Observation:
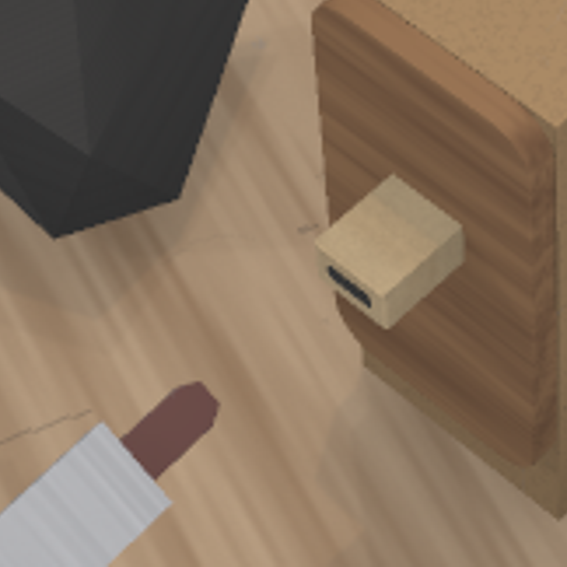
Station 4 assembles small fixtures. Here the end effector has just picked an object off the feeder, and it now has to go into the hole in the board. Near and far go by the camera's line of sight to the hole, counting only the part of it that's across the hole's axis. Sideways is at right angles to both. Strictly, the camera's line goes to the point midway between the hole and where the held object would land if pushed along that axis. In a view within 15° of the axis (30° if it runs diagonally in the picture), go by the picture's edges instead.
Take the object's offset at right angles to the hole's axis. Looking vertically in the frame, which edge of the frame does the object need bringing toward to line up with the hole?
The bottom edge
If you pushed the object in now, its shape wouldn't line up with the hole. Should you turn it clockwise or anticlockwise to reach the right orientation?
Turn it anticlockwise.
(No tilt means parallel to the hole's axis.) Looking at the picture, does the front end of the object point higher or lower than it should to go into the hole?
higher
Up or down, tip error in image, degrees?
Up 2°
